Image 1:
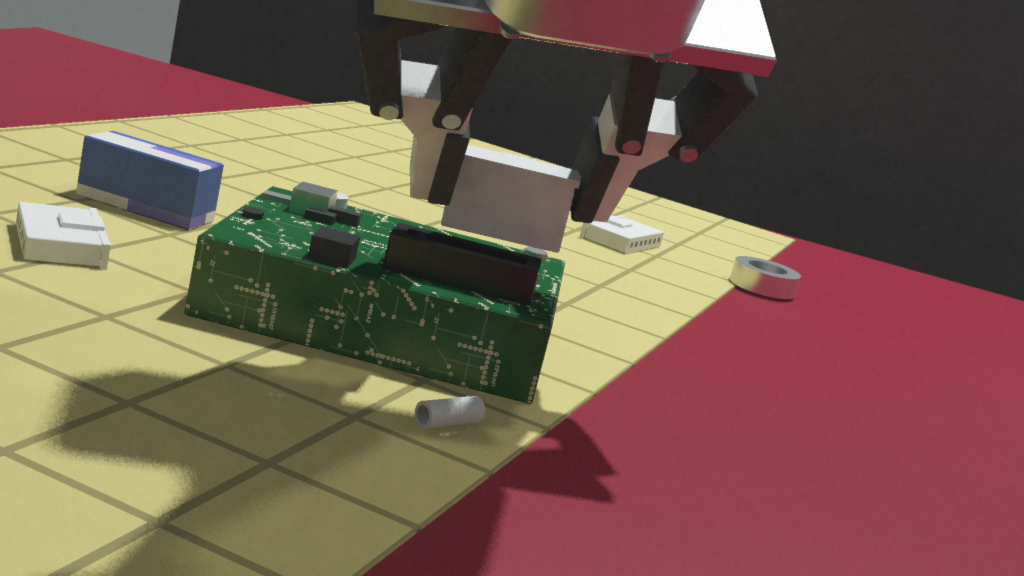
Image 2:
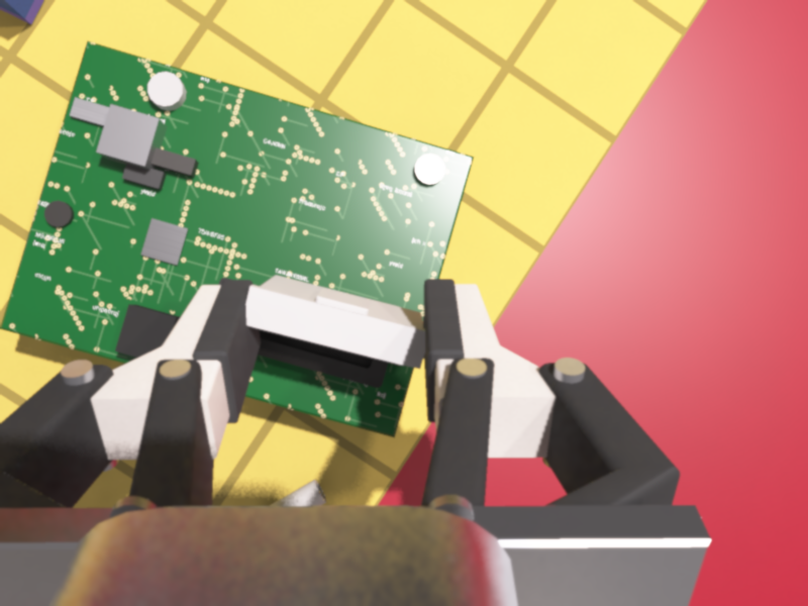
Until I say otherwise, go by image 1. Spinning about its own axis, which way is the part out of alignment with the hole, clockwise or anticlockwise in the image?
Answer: It's out anticlockwise.
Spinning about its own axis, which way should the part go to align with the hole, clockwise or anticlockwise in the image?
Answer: It should go clockwise.
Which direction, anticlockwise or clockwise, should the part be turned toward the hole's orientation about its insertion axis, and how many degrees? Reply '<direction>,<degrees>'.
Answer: clockwise,2
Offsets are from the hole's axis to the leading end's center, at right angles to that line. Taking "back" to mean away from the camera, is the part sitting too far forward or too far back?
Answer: too far back
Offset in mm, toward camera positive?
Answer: -7.2 mm
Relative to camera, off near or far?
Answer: Far
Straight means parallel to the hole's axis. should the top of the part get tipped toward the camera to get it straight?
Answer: no
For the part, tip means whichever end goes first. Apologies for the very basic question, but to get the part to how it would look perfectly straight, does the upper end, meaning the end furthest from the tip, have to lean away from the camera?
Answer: Yes
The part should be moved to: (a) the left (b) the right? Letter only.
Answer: a
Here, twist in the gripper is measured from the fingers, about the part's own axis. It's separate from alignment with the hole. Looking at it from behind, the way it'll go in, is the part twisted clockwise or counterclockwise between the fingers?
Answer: clockwise
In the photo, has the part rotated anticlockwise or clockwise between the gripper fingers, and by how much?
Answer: It has rotated 15° clockwise between the fingers.
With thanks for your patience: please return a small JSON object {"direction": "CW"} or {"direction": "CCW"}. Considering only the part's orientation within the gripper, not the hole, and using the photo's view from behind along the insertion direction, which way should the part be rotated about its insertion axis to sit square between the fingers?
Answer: {"direction": "CCW"}
